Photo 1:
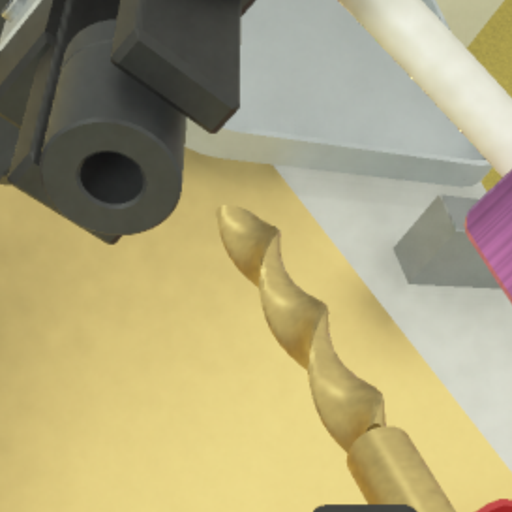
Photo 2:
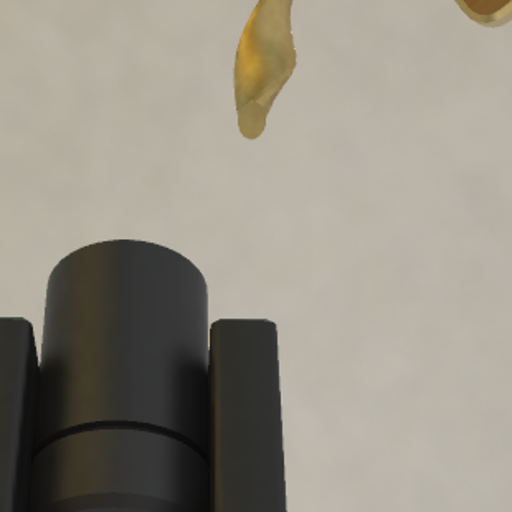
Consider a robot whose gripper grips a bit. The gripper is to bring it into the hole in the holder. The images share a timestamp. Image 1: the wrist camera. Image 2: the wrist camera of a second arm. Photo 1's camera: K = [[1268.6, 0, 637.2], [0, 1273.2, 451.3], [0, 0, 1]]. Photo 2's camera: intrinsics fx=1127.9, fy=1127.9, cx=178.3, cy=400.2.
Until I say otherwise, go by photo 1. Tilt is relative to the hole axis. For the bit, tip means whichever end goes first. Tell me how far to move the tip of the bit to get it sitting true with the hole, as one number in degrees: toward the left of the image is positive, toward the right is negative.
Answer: -16°
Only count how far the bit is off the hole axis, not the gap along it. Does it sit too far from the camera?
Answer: No.
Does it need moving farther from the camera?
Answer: Yes.
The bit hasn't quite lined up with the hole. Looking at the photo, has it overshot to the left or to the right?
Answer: It has overshot to the right.
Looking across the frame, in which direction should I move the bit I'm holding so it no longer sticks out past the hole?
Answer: To the left.
